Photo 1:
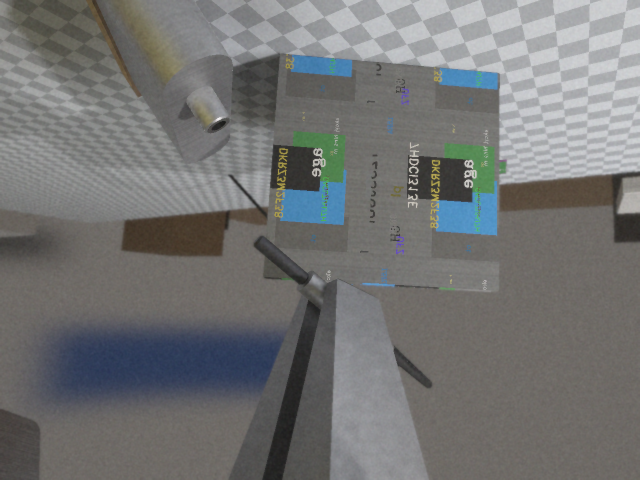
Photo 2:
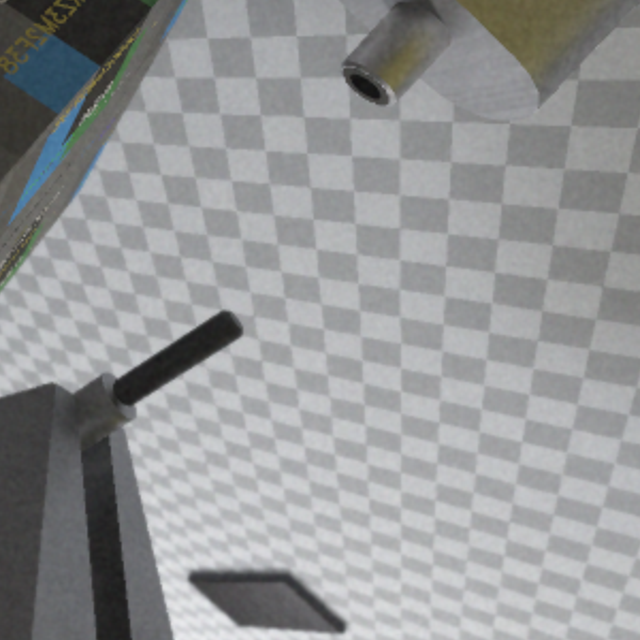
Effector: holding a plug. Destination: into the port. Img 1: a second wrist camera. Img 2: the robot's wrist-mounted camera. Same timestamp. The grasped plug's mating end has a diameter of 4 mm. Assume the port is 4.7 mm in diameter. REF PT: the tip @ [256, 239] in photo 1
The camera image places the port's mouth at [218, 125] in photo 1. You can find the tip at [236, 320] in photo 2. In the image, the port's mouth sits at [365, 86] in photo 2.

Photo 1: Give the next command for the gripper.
Tilt the plug's rear end 16° left and 12° towards the camera, pivoting on its tip. Move the plug 0.81 cm right and 0.69 cm away from the camera. Then slide it straight in.
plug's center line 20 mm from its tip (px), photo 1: [310, 284]
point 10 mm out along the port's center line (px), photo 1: [237, 155]
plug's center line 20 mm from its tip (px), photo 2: [107, 403]
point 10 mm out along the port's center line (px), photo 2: [310, 146]
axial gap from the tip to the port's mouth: 3.35 cm
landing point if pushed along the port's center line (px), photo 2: [434, 108]
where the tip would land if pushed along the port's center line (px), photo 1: [188, 133]
